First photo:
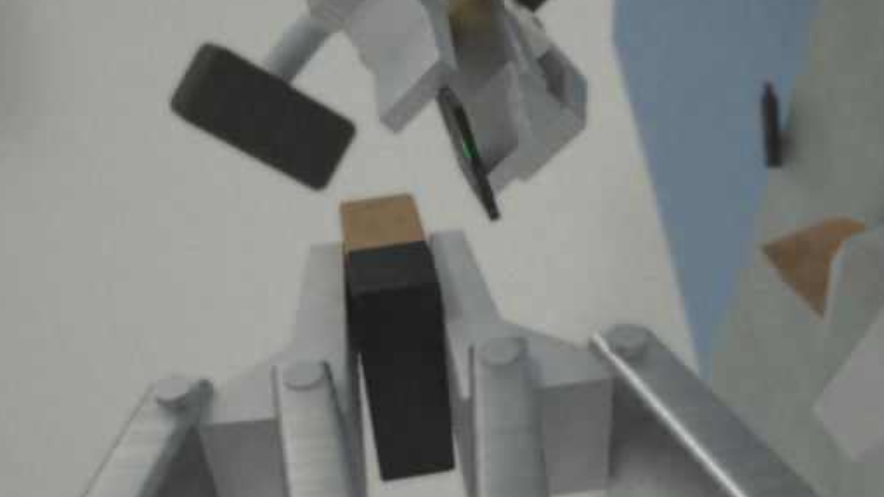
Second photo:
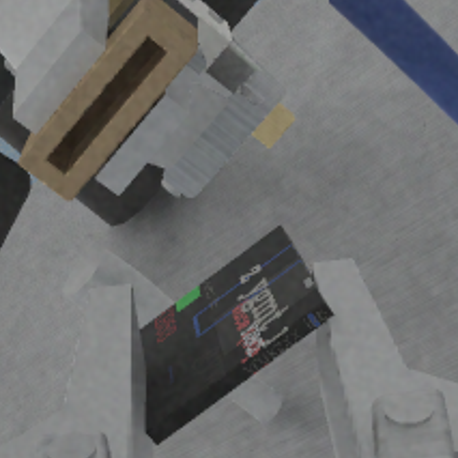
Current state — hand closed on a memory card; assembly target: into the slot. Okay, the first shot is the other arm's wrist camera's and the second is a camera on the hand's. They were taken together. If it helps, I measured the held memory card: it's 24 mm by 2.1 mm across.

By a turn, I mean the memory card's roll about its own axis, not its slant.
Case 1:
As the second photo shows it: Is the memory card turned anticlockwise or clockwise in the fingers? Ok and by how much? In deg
30.5° anticlockwise
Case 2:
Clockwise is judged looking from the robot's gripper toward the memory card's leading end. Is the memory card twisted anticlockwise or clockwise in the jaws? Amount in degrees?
30.5° anticlockwise
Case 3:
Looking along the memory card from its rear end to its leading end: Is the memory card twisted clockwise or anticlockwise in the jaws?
Anticlockwise
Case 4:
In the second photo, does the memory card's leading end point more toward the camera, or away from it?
Away
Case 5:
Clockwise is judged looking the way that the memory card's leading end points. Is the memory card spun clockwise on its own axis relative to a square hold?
No
